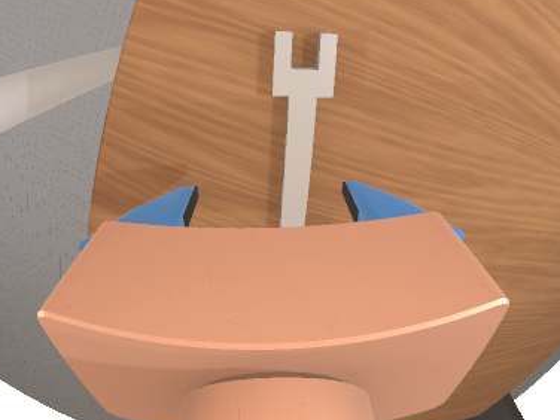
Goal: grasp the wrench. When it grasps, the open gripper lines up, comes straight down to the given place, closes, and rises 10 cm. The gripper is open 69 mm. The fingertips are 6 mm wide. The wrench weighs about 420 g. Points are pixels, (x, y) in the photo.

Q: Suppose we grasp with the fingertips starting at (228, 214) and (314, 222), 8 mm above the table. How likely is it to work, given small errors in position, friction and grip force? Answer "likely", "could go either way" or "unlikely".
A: could go either way
